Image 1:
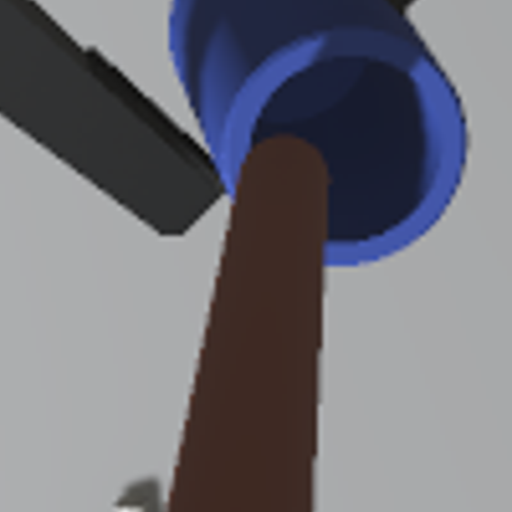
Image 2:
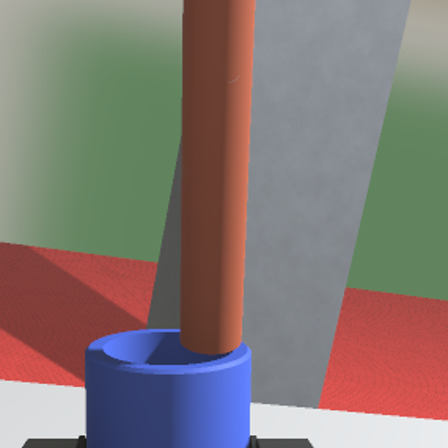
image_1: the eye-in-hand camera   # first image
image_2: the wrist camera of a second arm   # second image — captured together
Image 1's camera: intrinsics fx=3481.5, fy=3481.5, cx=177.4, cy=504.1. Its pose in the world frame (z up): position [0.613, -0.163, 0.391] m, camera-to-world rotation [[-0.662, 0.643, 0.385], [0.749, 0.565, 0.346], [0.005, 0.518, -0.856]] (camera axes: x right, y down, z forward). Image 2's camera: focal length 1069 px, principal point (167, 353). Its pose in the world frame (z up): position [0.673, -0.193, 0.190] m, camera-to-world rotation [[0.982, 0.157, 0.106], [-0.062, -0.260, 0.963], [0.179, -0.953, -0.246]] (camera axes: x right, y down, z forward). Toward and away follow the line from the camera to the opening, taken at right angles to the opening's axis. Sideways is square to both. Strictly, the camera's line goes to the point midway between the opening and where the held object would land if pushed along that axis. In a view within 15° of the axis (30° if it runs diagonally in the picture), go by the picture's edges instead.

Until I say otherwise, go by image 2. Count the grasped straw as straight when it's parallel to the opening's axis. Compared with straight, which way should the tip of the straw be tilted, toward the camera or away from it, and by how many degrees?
Toward the camera, 14°
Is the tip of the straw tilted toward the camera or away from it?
away
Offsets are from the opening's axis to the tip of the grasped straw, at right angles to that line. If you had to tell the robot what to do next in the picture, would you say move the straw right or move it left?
I'd say move it left.
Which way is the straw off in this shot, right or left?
It's off to the right.
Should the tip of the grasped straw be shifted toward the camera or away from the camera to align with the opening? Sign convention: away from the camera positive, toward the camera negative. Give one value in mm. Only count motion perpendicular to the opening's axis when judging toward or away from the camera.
2
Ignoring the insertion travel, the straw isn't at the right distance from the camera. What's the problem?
It's too close to the camera.
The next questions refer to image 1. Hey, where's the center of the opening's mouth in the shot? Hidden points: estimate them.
(345, 150)
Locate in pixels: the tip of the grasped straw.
(283, 181)
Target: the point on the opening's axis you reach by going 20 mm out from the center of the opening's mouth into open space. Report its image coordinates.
(395, 241)
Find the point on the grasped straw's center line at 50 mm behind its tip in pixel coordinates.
(266, 310)
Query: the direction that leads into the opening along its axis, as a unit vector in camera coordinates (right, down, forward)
[-0.12, -0.40, 0.91]
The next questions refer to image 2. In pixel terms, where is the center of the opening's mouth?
(168, 347)
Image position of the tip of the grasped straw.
(210, 339)
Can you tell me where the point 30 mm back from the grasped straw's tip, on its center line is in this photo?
(217, 56)
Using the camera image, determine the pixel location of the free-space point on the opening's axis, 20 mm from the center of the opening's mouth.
(168, 162)
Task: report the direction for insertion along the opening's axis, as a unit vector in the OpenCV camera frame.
[0.00, 0.97, 0.26]
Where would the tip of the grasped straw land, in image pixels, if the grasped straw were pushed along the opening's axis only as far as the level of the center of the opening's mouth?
(210, 353)
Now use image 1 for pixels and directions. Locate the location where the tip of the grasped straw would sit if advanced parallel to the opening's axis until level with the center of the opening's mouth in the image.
(280, 174)
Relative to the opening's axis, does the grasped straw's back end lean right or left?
left
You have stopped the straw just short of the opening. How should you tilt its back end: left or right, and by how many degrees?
Right, 4°
